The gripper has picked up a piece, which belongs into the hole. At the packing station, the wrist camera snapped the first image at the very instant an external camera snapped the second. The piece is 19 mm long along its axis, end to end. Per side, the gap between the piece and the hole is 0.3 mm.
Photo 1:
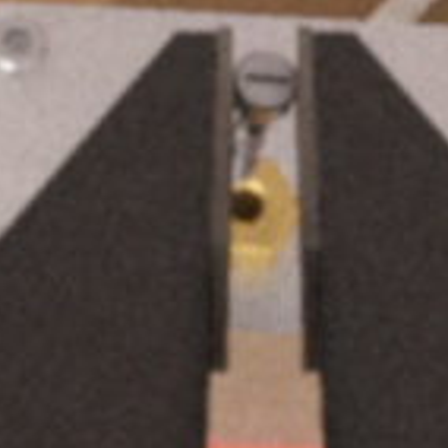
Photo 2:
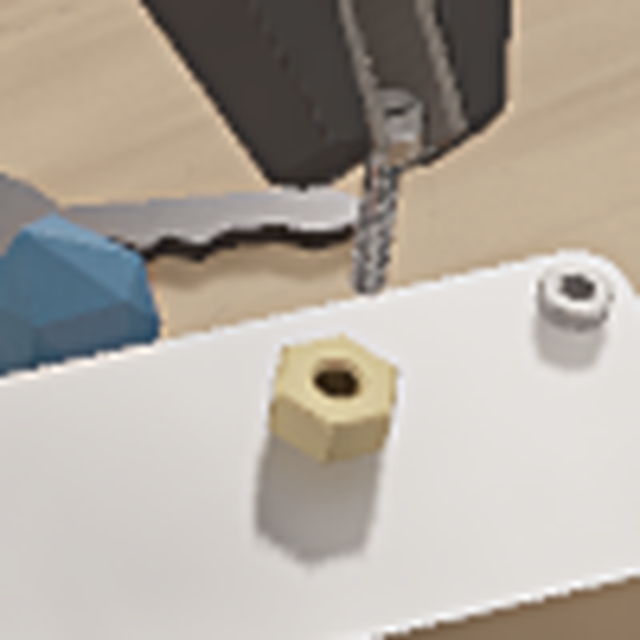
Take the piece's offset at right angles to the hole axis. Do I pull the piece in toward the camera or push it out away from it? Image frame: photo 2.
Pull it in toward the camera, 1.2 mm.

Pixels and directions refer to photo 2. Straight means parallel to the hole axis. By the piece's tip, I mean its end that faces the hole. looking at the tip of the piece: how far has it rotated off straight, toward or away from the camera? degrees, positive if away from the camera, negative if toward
+2.5°

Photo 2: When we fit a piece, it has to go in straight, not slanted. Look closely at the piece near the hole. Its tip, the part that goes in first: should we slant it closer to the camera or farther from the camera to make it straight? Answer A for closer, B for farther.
A

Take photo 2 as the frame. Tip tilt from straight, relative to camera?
2.5° away from the camera.

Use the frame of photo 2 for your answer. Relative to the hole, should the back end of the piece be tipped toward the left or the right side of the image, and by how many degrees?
Toward the right side, 4.0 degrees

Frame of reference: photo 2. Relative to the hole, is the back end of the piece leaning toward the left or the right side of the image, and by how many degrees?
Toward the left side, 4.0 degrees
